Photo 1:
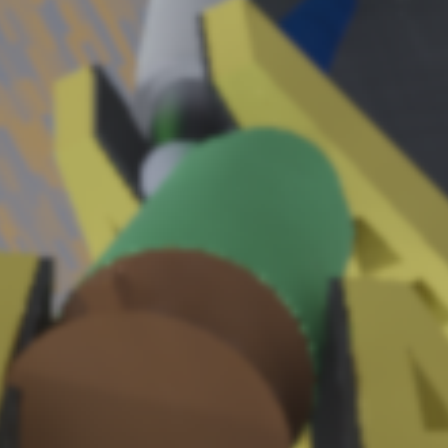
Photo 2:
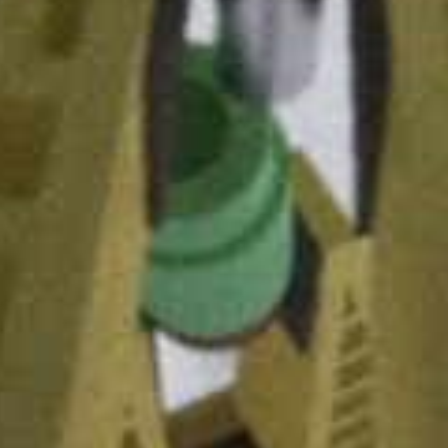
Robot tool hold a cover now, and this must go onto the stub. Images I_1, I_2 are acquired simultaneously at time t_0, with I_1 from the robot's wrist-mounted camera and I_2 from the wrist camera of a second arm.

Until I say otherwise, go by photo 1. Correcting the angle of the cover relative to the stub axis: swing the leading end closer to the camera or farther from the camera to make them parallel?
closer
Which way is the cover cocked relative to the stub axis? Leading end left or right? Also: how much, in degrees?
right, 9°
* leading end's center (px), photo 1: [266, 203]
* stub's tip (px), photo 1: [183, 179]
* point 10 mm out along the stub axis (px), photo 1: [179, 224]
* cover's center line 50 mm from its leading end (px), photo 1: [171, 391]
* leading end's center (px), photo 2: [172, 127]
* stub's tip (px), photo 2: [264, 62]
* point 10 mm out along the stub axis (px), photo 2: [261, 128]
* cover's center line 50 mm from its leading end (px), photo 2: [208, 261]
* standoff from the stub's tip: 3.3 mm
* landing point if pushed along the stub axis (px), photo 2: [171, 104]
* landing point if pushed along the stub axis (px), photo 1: [266, 189]
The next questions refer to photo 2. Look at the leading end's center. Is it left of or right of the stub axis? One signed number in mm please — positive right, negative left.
-7.5
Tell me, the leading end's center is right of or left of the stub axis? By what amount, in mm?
left, 7.5 mm
